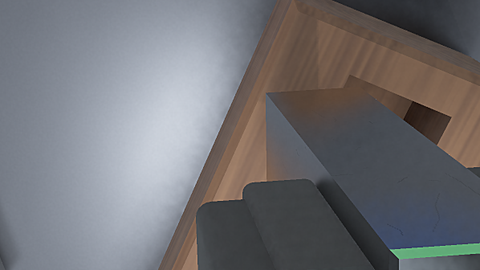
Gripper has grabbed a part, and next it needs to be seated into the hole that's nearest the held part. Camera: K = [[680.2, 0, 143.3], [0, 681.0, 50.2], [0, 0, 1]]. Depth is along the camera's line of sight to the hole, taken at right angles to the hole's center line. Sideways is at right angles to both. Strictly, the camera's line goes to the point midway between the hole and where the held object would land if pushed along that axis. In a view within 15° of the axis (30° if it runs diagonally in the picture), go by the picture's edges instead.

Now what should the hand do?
Tilt the part's back end 11 degrees left and 7 degrees toward the camera, pivoting on its tip. Turn it 24 degrees clockwise, as seen from its back end. Move the part 9.3 mm right and 8.5 mm away from the camera. Then guide it straight in.
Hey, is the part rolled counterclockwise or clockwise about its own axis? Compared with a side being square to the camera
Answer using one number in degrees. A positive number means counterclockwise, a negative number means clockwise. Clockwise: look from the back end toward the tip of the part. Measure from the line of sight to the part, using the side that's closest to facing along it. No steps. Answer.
-36
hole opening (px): [369, 156]
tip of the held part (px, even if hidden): [311, 149]
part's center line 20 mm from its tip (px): [351, 199]
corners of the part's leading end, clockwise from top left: [268, 95], [354, 89], [352, 201], [269, 207]
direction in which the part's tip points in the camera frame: [-0.04, -0.22, 0.98]
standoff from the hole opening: 11.8 mm
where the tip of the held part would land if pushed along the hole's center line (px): [306, 129]
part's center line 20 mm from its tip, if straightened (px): [321, 193]
